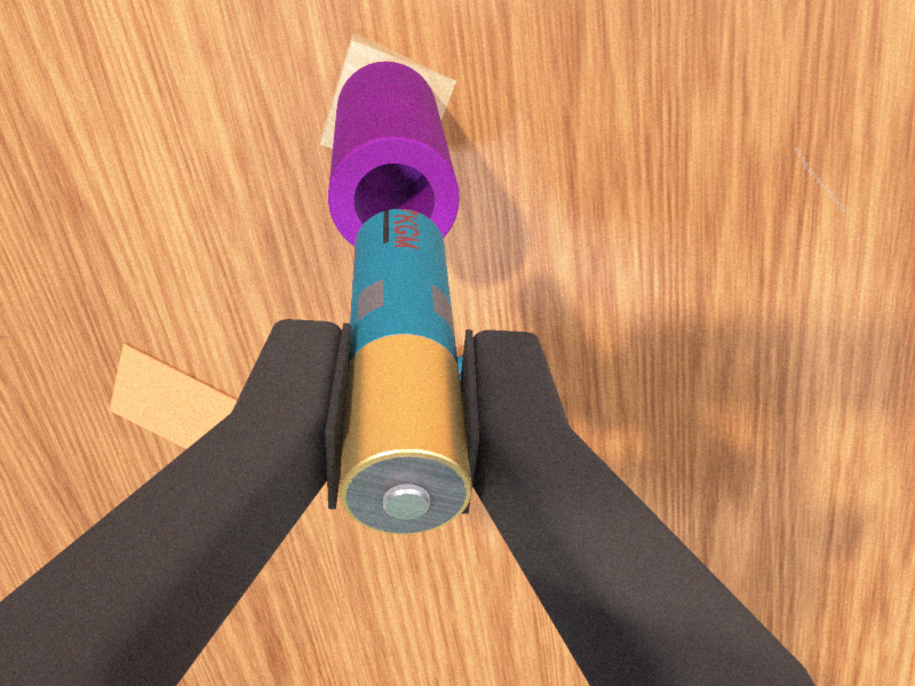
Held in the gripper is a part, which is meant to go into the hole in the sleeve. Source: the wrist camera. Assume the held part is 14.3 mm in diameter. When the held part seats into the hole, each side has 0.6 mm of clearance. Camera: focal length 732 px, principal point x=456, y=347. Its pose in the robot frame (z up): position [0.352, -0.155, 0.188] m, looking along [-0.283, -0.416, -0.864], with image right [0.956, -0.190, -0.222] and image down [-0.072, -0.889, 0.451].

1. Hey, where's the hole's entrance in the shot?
x=394, y=202
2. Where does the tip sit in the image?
x=399, y=247
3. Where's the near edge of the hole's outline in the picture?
x=391, y=163
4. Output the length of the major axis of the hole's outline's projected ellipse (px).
81 px
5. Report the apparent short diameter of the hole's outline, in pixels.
75 px
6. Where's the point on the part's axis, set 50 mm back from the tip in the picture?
x=406, y=497
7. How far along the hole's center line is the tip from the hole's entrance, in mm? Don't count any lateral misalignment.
27 mm
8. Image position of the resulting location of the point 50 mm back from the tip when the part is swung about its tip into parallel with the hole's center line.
x=418, y=469
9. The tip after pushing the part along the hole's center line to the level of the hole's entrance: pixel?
x=394, y=182
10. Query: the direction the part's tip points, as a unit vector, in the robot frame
[-0.24, 0.27, -0.93]
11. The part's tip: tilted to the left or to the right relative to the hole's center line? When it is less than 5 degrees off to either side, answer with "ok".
ok
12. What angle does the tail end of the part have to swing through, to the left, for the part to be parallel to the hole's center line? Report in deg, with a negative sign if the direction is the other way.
-2
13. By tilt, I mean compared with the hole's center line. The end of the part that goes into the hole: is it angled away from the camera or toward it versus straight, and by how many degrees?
Toward the camera, 5°
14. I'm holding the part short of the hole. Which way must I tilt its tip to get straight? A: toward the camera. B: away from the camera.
B
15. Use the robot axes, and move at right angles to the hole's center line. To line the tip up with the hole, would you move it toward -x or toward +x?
-x
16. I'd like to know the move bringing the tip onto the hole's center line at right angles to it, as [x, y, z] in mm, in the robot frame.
[-1.0, -3.9, -0.5]
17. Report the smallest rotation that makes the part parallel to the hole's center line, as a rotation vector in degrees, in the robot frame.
[-4, 2, 2]
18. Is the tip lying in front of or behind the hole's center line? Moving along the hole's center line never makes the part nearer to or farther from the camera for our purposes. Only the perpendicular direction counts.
in front
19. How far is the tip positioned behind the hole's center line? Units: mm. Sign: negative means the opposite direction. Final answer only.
-4
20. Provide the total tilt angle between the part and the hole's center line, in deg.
5 degrees
